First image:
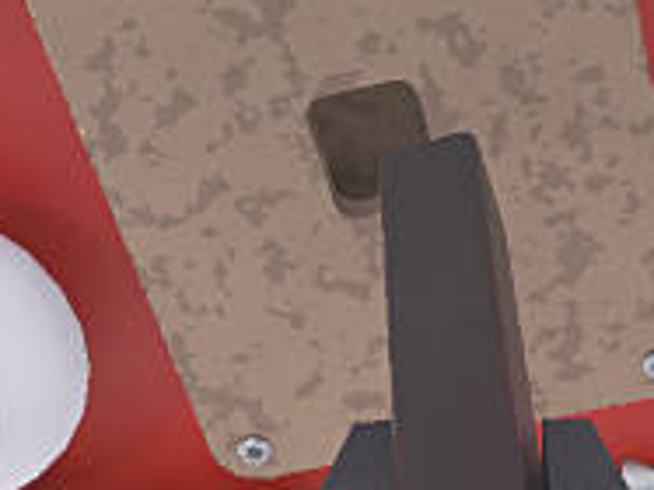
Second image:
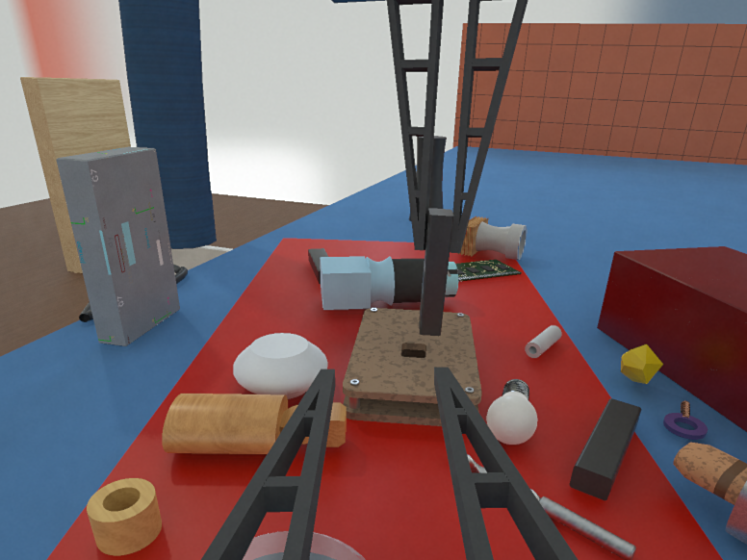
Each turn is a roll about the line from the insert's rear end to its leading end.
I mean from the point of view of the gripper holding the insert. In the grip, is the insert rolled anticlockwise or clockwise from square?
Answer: Anticlockwise
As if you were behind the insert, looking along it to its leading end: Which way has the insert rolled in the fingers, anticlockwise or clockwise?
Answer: Anticlockwise
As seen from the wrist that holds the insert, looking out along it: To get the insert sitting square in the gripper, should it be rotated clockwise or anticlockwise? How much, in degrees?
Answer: 15° clockwise
